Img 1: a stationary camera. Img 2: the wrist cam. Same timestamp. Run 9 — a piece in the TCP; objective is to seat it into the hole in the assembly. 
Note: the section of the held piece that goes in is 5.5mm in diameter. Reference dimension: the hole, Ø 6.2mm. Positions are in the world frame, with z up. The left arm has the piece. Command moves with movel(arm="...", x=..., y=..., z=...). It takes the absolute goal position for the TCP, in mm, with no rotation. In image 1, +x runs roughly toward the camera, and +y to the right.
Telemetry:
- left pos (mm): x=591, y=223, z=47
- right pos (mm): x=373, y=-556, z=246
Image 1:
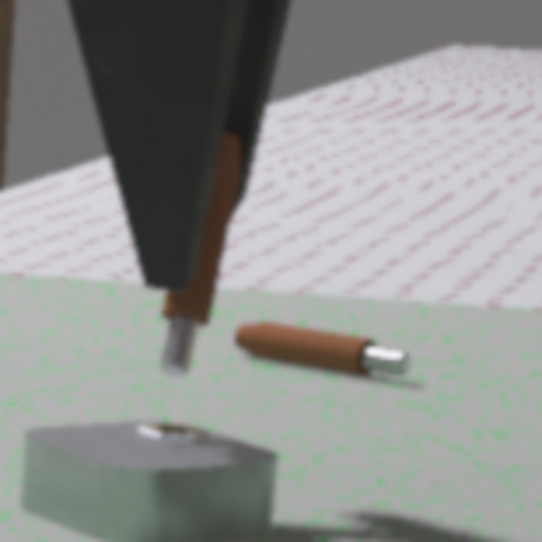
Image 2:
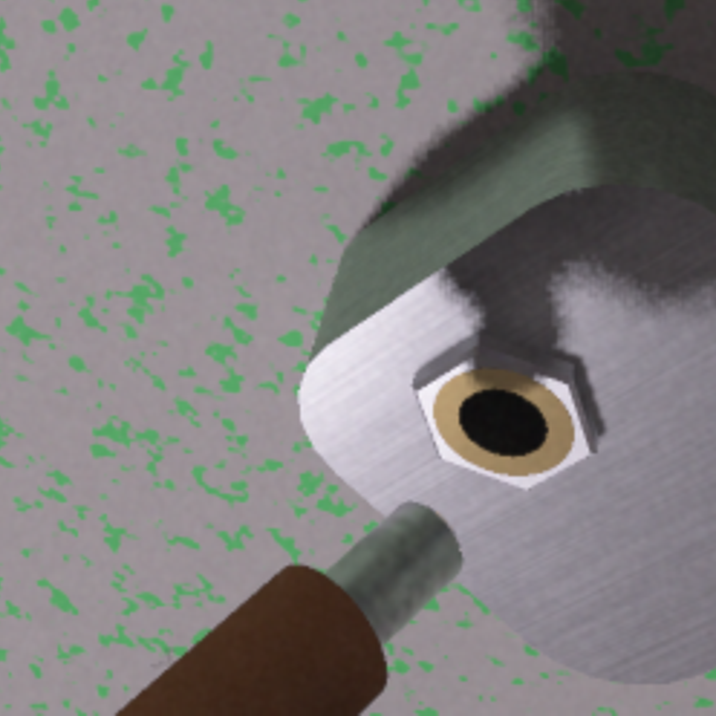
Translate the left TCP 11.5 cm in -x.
movel(arm="left", x=476, y=223, z=47)
